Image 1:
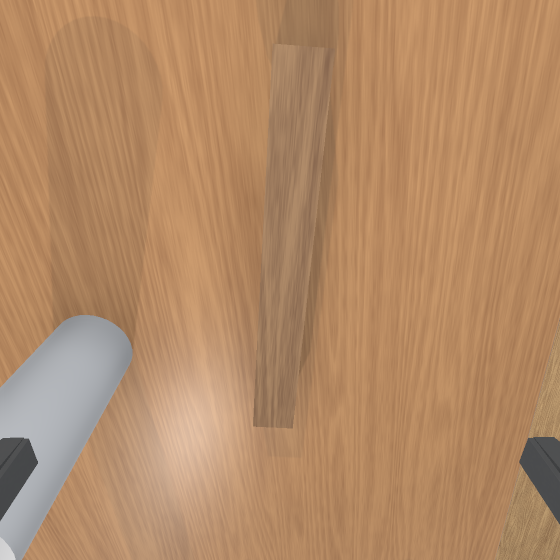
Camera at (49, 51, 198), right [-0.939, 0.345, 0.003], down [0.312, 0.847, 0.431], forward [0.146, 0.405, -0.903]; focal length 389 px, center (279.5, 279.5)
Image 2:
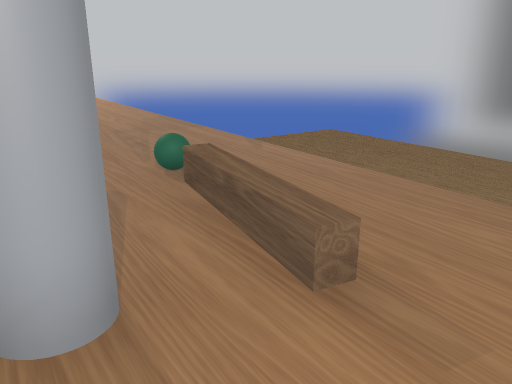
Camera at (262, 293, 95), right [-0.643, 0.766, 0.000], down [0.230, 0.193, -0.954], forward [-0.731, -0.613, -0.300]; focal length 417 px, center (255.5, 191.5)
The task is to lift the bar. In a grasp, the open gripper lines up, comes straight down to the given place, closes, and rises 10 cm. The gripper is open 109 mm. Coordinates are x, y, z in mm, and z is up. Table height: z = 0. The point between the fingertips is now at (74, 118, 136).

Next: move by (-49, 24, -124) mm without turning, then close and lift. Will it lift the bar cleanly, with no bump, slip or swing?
No.

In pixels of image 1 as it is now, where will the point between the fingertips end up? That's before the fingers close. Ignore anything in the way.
(383, 259)

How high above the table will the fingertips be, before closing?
12 mm

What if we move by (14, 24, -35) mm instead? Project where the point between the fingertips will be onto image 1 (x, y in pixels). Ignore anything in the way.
(265, 422)

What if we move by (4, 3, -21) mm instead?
(269, 399)

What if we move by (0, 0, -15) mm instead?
(279, 401)

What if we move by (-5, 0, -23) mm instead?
(294, 377)
